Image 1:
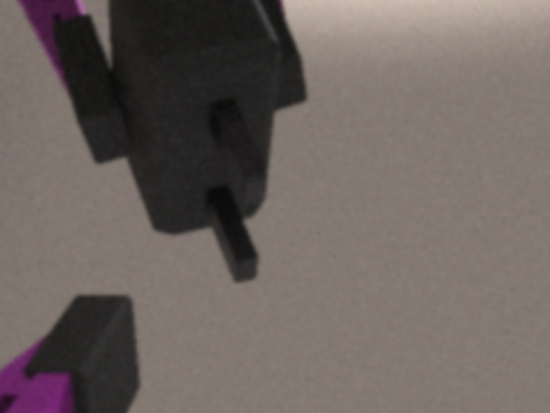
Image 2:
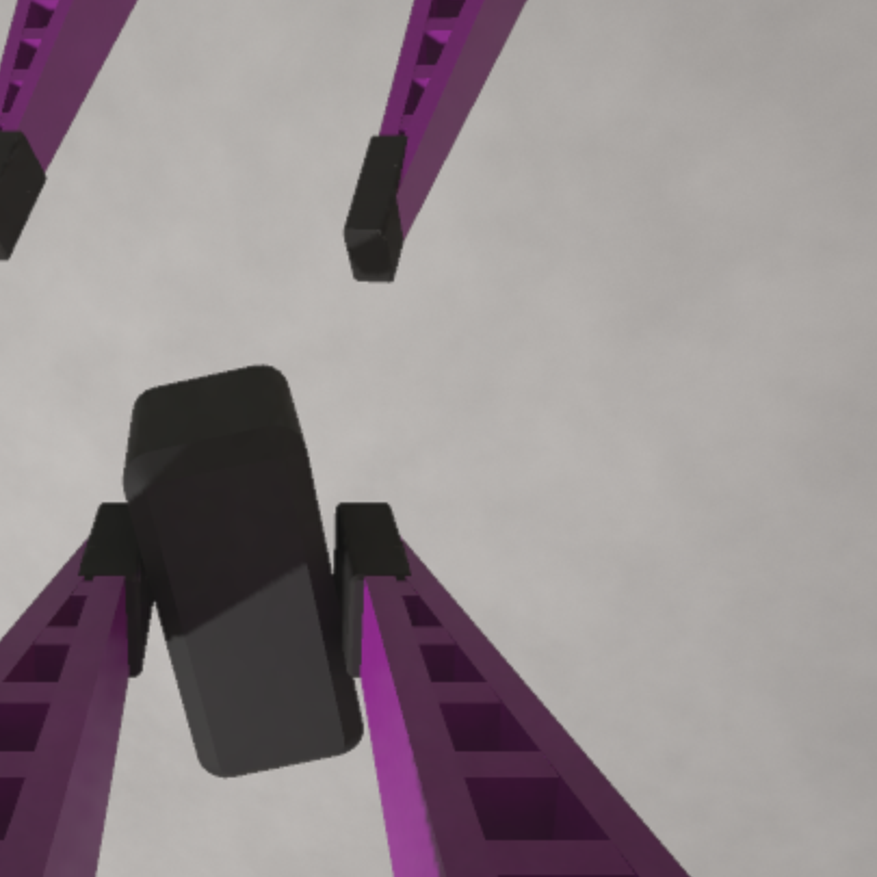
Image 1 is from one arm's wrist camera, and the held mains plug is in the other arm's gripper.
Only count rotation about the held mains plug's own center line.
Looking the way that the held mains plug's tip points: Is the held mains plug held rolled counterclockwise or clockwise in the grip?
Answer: Counterclockwise
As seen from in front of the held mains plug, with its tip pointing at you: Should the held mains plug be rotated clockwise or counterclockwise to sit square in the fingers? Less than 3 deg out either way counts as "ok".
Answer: Counterclockwise
